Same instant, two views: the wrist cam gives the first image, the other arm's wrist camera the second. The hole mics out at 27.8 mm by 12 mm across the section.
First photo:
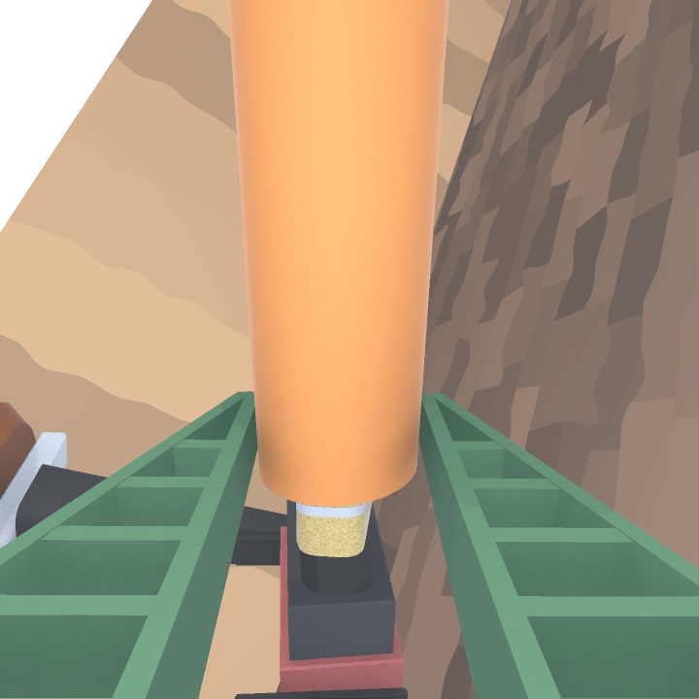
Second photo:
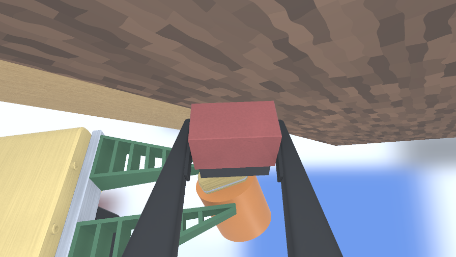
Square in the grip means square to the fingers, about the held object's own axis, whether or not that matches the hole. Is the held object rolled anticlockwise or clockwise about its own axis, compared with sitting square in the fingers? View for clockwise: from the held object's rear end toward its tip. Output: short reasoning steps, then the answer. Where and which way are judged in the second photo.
Across its tip, its midline runs from (198, 179) to (242, 164)
Square in the fingers, that would run from (198, 176) to (243, 166)
So it's rolled about 7° clockwise
=> Clockwise
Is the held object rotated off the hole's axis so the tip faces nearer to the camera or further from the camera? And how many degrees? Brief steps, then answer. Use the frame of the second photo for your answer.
Tip at (220, 171)
50 mm back along its center line: (238, 207)
If it were straight, that would be at (223, 209)
The difference has a component of 0.7 px further from the camera
At about 1.45 px/mm, that's 0.7 / 1.45 = 0.5 mm
Its rear end leans asin(0.5 / 50) = 1° that way, so its tip points nearer to the camera
=> 1° nearer
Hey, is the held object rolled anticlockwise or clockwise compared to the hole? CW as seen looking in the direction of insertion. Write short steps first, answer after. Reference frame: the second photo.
Across its tip, its midline runs from (198, 179) to (242, 164)
Matched to the hole, that would run from (198, 174) to (243, 168)
So it's rolled about 12° clockwise
=> Clockwise
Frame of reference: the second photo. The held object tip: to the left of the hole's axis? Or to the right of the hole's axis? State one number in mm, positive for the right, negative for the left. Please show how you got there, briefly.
Tip at (220, 171), hole at (234, 162)
Gap along the axis ≈ 9.0 mm
Pushed straight in, it lands at (219, 162)
Its miss has a component of 14.1 px to the left
Scale that way ≈ 2.01 px/mm
Offset = 14.1 / 2.01 = 7.0 mm
=> -7.0
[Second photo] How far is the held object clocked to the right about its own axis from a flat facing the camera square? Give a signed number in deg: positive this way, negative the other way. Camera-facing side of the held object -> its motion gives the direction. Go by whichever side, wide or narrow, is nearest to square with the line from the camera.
-10
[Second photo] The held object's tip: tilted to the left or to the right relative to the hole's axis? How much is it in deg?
11° left
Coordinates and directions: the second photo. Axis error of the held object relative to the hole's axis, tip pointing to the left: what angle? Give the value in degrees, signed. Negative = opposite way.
11
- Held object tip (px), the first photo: (339, 518)
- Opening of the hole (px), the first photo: (333, 536)
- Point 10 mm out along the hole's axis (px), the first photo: (334, 487)
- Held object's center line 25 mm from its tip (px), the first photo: (339, 363)
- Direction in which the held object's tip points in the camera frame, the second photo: [-0.21, -0.63, -0.75]
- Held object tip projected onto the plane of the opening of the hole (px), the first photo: (338, 563)
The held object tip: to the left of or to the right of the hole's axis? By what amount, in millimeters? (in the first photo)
0.9 mm right
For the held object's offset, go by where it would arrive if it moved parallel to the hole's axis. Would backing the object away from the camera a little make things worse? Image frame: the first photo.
No
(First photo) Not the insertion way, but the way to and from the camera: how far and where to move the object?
6.9 mm farther from the camera
